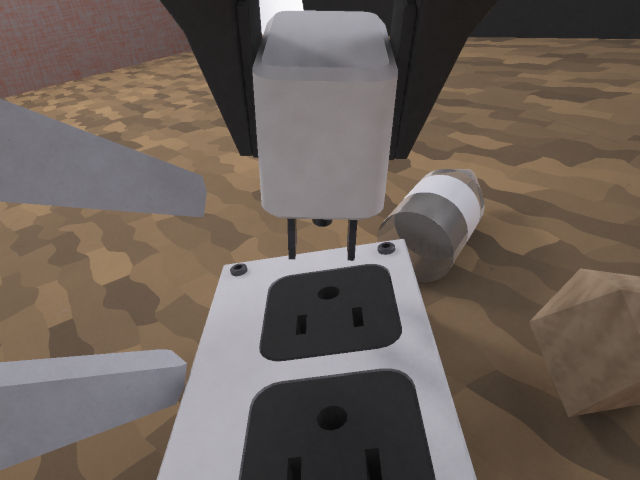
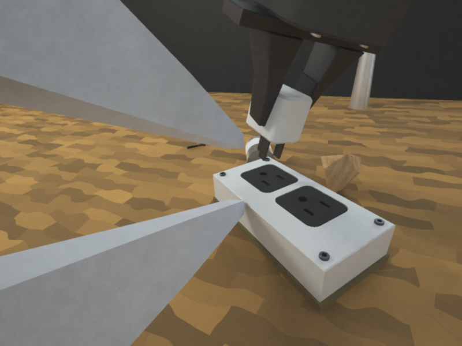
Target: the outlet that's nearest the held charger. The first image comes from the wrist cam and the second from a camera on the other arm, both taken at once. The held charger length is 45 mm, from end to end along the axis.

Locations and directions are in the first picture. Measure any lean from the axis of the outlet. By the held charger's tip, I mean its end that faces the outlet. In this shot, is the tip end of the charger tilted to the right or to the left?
It's tilted to the left.
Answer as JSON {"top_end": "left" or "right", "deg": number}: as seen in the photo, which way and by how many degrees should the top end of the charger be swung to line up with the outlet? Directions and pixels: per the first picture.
{"top_end": "left", "deg": 9}
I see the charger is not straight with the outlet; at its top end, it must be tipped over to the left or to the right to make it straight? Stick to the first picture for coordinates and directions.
It must be tipped to the left.
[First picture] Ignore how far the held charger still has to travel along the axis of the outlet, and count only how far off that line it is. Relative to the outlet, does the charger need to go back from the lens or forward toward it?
Forward toward the lens, 5.5 mm.
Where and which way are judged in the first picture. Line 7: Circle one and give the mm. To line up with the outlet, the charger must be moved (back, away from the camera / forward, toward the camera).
Forward, toward the camera, 5.5 mm
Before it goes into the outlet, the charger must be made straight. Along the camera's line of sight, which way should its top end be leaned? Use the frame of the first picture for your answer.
Away from the camera
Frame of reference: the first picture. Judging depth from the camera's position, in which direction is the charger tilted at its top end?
Toward the camera's position
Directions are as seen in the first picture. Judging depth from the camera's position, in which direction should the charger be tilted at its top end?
Away from the camera's position
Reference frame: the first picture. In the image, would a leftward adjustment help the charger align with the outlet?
Yes
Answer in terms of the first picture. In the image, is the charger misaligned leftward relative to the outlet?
No
